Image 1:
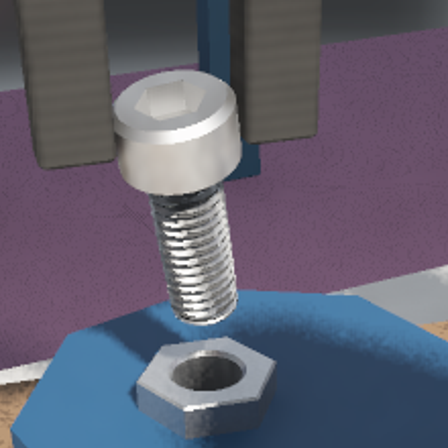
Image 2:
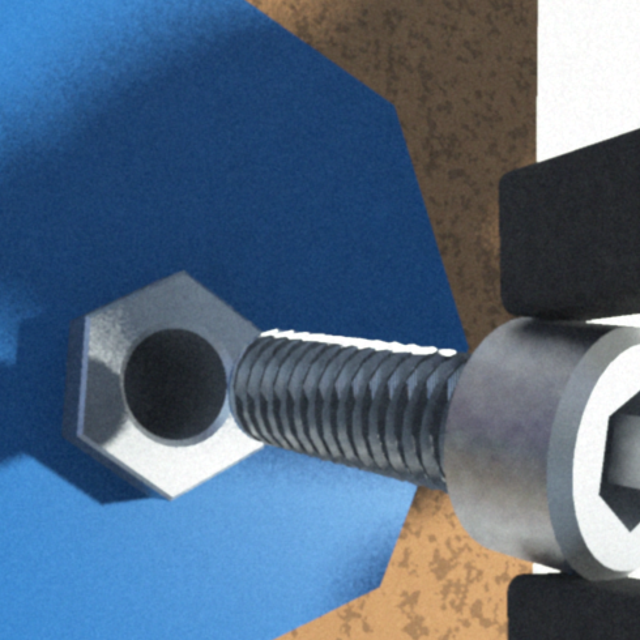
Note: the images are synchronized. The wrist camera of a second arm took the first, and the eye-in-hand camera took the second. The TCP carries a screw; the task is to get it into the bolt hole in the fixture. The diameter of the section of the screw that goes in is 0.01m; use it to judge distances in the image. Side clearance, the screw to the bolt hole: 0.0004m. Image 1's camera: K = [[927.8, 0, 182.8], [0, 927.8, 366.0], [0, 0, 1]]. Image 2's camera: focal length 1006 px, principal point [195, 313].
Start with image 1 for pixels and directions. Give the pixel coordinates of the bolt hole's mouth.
[207, 369]
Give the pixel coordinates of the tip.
[204, 303]
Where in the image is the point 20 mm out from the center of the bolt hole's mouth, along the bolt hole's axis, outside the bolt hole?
[202, 251]
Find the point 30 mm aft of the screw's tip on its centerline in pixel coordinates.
[174, 124]
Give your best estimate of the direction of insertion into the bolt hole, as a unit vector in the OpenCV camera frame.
[0.05, 0.86, 0.52]
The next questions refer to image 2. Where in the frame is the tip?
[269, 386]
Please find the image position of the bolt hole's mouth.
[179, 383]
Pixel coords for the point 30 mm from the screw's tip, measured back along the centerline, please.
[587, 447]
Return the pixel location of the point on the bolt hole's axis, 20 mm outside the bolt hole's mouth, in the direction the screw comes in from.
[277, 372]
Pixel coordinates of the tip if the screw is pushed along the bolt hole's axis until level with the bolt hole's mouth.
[207, 391]
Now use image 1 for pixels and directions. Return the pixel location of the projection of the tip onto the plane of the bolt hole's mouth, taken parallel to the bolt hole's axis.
[207, 380]
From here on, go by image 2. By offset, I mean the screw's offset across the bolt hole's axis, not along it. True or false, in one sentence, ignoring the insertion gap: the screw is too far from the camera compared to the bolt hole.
True, it is too far from the camera.
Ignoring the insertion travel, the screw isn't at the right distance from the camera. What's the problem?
It's too far from the camera.
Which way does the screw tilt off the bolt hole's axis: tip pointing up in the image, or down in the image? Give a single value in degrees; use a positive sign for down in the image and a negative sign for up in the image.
-11
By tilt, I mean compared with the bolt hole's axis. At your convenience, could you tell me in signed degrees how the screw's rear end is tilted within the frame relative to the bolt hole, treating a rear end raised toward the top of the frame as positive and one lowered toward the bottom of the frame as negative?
-11°
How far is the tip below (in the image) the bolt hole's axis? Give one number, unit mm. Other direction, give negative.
1.0
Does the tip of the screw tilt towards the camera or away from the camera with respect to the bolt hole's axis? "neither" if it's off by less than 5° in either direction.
Towards
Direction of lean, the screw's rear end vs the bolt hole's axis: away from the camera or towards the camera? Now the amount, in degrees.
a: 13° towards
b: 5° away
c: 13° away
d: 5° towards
c
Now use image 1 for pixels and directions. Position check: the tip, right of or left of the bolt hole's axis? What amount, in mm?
0.0 mm
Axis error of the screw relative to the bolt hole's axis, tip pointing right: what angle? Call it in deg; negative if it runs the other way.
5
